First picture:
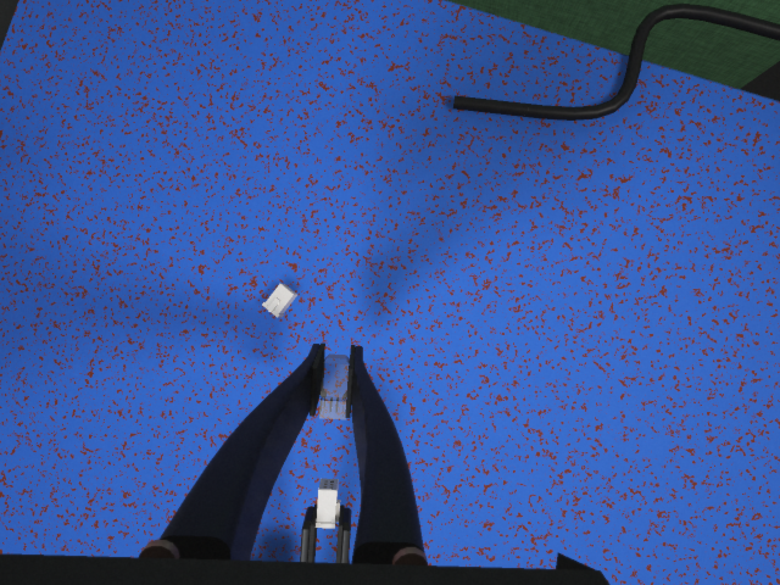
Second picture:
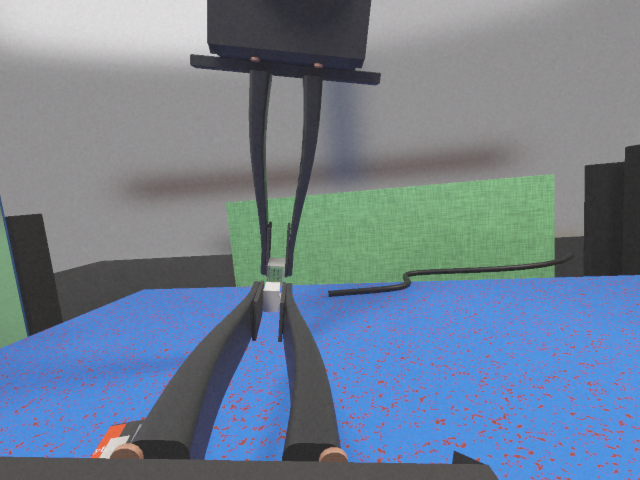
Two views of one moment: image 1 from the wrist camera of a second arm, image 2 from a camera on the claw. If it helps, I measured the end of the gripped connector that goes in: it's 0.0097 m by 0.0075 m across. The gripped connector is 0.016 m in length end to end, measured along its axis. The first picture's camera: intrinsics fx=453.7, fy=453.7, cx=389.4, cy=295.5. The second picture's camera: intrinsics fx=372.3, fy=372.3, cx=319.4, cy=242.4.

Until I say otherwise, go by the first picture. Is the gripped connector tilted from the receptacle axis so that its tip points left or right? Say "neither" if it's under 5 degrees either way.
neither
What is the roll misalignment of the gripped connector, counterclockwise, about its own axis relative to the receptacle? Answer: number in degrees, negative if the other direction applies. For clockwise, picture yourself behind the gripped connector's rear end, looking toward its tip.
1
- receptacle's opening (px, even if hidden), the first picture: x=333, y=414
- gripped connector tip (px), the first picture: x=328, y=483
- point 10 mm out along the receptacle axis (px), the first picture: x=331, y=438
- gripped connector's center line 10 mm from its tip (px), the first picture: x=327, y=507
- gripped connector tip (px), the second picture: x=272, y=290
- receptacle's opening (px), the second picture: x=275, y=276
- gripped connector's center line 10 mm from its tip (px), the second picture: x=271, y=297
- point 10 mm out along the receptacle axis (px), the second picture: x=274, y=280
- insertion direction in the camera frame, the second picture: [-0.06, -0.19, 0.98]
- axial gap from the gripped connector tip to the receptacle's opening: 29.1 mm
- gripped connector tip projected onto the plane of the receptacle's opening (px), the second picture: x=275, y=275
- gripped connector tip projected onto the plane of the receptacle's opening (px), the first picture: x=333, y=414
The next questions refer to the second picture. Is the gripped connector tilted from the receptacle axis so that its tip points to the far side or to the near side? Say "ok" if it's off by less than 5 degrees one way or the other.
ok
